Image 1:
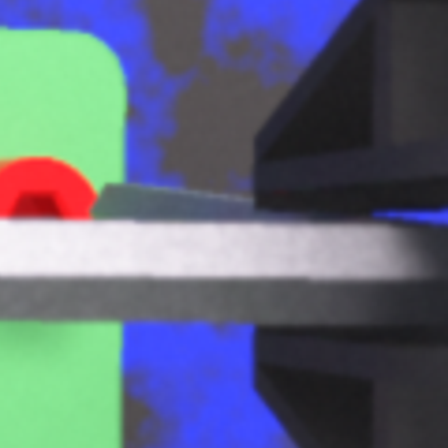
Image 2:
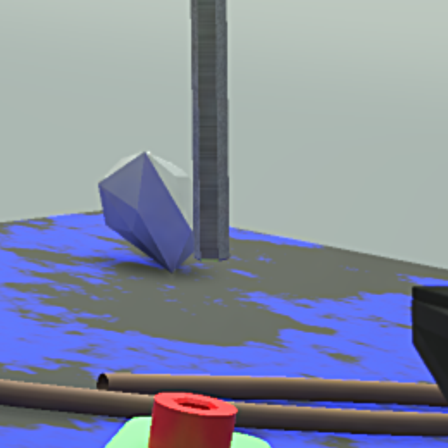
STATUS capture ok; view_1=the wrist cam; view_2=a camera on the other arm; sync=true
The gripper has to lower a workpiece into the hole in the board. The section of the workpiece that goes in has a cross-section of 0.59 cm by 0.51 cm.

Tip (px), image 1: (120, 212)
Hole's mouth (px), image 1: (39, 224)
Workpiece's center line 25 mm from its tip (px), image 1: (195, 226)
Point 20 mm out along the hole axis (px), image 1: (115, 227)
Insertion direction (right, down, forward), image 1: [-0.26, -0.03, 0.97]
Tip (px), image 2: (211, 259)
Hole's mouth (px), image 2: (195, 403)
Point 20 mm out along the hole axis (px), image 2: (213, 283)
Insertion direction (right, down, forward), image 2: [-0.14, 0.99, 0.04]
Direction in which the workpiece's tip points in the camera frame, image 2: [0.01, 1.00, 0.05]
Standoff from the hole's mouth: 24 mm
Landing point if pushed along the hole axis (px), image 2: (190, 400)
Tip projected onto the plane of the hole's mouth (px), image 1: (29, 210)
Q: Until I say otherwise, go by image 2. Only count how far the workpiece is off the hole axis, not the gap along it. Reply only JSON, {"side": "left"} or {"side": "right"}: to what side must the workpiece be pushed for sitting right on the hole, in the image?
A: {"side": "right"}
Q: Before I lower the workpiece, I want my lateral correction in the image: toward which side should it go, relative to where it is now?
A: The right.
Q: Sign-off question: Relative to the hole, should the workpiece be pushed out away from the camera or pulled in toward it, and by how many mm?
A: In toward the camera, 2 mm
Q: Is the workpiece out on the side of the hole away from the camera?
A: Yes
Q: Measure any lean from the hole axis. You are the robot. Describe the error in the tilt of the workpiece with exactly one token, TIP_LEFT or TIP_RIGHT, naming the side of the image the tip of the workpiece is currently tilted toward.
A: TIP_RIGHT
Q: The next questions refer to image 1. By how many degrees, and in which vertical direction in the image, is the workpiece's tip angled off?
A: 2.4° up
